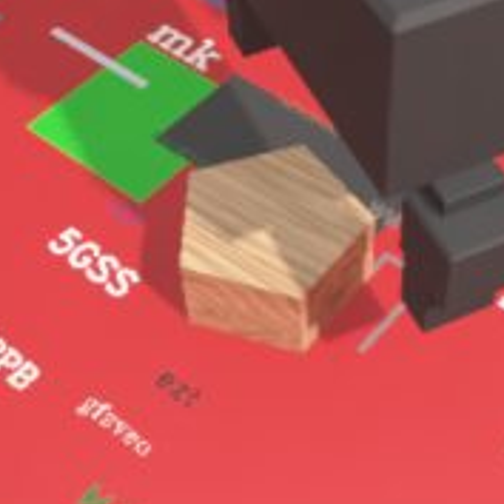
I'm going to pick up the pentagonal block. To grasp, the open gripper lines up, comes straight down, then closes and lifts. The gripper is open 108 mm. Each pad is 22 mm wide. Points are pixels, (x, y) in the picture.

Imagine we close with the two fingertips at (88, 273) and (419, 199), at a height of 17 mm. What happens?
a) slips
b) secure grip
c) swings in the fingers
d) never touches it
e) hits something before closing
b
